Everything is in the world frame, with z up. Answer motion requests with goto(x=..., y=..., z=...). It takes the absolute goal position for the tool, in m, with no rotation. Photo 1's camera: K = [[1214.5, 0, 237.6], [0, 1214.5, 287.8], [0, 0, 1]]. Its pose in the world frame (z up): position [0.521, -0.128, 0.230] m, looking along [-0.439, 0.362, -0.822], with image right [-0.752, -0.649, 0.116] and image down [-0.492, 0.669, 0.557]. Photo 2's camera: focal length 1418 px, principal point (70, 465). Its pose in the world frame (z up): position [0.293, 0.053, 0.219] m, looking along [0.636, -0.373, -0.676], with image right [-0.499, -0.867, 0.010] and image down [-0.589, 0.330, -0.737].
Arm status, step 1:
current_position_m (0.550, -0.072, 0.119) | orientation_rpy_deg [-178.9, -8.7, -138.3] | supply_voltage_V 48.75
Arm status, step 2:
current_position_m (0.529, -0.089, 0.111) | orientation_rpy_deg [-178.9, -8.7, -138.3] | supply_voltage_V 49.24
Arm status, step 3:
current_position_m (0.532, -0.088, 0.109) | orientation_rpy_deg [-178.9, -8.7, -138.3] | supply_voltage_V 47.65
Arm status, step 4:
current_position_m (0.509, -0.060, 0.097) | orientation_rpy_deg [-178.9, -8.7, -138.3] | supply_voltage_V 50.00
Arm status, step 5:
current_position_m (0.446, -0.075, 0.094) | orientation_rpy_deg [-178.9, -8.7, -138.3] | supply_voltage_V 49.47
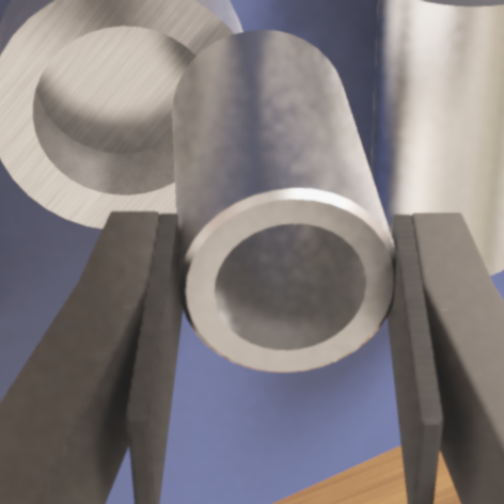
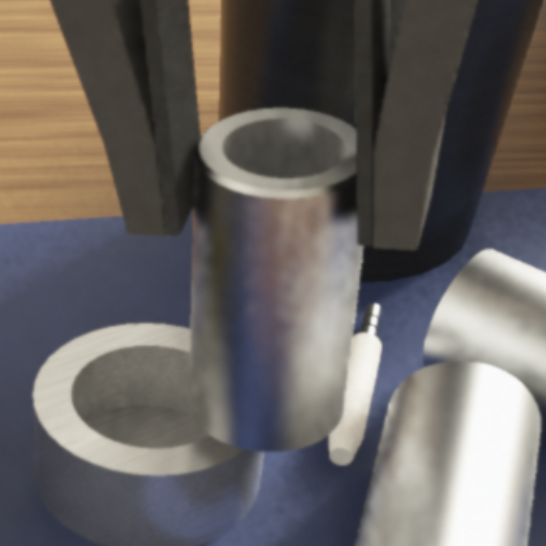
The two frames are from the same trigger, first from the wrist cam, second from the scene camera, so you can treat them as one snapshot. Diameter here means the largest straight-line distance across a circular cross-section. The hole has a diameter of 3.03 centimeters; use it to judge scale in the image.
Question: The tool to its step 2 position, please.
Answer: goto(x=0.529, y=-0.089, z=0.111)
